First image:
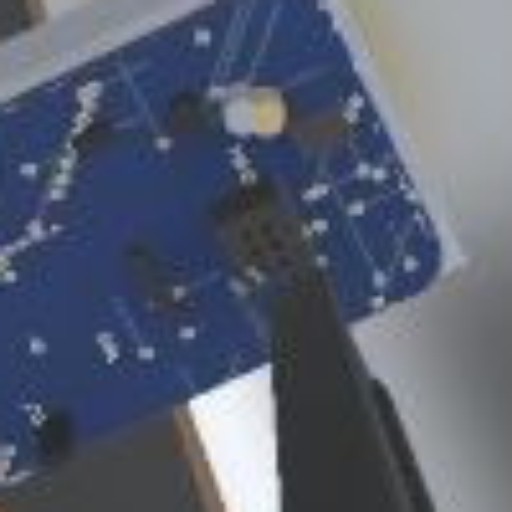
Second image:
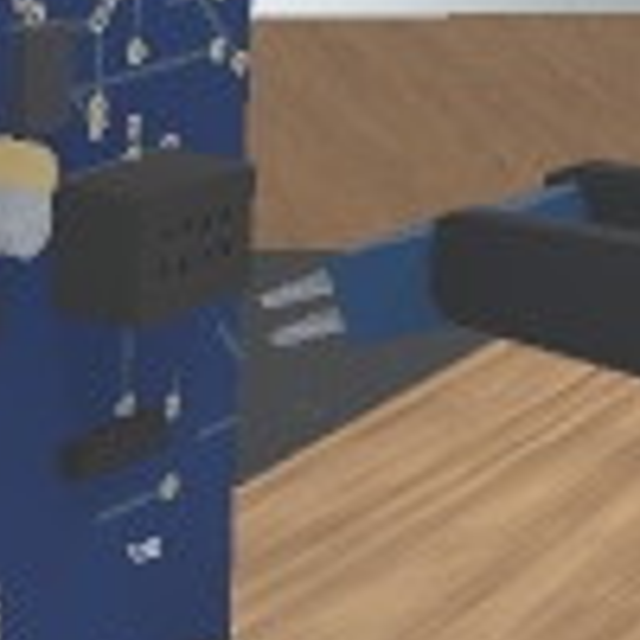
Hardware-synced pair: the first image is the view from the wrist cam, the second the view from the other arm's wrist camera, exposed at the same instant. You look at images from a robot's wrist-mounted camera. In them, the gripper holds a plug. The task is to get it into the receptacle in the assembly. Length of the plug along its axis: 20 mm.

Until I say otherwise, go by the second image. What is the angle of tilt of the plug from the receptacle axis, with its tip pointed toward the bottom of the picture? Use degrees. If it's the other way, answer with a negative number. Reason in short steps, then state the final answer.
Tip at (298, 307)
10 mm back along its center line: (424, 275)
If it were straight, that would be at (427, 335)
The difference has a component of 58.1 px toward the top of the picture
At about 15.18 px/mm, that's 58.1 / 15.18 = 3.8 mm
Its rear end leans asin(3.8 / 10) = 22° that way, so its tip points toward the bottom of the picture
Final answer: +22

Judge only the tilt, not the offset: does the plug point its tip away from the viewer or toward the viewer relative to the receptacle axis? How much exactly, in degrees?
4° away

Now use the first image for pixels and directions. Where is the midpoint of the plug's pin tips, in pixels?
(254, 301)

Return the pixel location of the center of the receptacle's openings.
(269, 259)

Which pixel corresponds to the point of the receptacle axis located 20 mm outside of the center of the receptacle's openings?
(285, 341)

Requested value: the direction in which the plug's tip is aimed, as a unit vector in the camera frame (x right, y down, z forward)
[-0.45, -0.15, 0.88]

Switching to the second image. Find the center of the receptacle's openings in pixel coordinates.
(197, 246)

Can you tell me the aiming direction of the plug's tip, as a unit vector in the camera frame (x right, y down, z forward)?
[-0.76, 0.26, 0.59]

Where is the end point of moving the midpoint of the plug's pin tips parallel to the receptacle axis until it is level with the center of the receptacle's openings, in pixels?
(196, 285)

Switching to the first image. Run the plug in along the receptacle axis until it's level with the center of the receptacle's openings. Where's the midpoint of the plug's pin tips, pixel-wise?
(249, 269)
